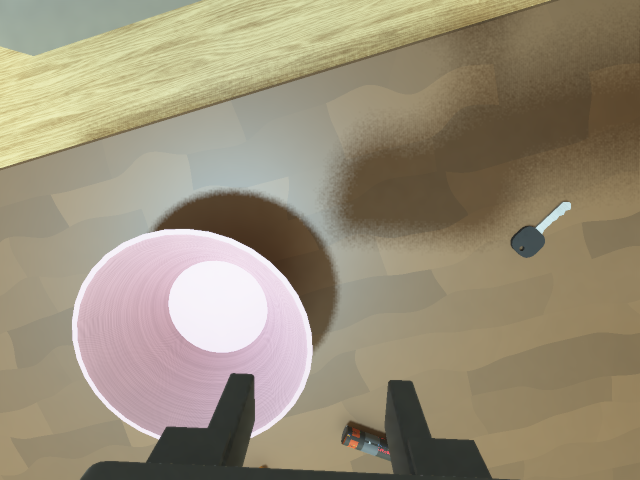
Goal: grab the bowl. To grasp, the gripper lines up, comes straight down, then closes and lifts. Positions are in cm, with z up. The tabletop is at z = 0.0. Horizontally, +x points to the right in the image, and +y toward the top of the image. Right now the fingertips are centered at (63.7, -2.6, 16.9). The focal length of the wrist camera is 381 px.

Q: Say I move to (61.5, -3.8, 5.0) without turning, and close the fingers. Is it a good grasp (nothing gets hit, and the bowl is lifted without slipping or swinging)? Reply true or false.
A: false
